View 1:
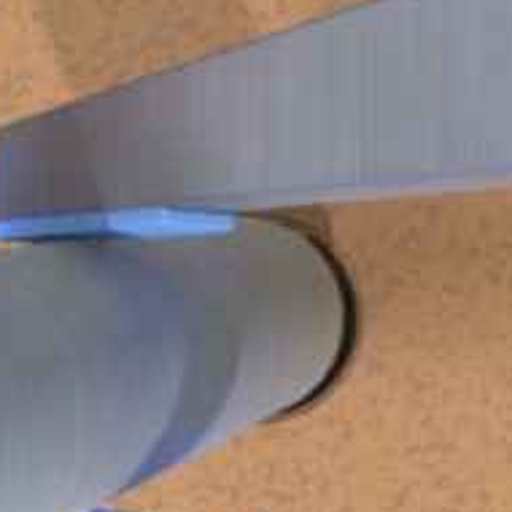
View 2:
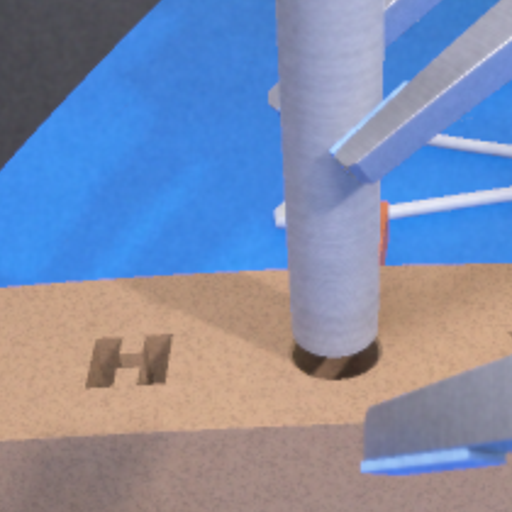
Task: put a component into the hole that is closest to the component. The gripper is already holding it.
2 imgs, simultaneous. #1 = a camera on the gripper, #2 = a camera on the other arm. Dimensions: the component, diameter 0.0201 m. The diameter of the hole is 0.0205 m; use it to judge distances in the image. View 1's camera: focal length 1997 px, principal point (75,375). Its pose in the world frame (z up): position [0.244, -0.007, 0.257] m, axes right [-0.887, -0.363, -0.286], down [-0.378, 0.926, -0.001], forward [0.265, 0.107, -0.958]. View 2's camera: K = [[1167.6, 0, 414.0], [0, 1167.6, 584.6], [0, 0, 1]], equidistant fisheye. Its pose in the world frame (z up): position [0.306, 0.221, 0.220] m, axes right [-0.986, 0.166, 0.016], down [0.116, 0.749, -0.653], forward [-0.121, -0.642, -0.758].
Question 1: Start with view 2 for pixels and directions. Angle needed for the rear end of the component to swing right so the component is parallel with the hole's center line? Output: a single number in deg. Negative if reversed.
-1
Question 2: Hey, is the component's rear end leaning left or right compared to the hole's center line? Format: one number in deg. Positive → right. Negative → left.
1
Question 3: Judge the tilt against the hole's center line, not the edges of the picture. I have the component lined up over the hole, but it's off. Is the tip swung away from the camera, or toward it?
Away from the camera.
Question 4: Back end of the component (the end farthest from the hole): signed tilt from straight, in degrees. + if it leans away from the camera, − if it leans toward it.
-7°
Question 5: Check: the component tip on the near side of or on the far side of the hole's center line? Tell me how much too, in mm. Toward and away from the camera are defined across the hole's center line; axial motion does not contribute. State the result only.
0.0 mm
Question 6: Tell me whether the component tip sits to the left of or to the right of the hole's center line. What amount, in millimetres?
0.0 mm
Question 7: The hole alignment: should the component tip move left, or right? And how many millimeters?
0.0 mm
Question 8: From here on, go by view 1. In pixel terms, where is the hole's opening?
(259,318)
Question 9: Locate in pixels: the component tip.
(245,316)
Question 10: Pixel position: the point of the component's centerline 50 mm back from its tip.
(87,367)
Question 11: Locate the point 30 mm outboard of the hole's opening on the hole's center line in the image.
(193,308)
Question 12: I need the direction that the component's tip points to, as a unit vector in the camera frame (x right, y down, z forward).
[0.33, -0.11, 0.94]
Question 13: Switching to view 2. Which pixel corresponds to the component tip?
(334,326)
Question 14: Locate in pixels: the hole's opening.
(335,350)
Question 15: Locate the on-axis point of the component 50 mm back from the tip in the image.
(331,149)
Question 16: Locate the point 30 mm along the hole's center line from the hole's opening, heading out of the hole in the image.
(332,243)
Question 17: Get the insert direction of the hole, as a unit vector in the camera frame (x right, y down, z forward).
[-0.02, 0.65, 0.76]
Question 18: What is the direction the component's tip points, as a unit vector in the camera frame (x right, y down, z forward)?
[-0.03, 0.56, 0.83]
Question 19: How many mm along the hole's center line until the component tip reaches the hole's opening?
7.0 mm
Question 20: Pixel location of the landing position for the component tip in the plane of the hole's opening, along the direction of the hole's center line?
(335,350)
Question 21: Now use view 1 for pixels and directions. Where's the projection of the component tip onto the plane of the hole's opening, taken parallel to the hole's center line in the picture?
(259,318)
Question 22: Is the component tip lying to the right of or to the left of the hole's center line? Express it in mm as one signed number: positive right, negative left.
0.0
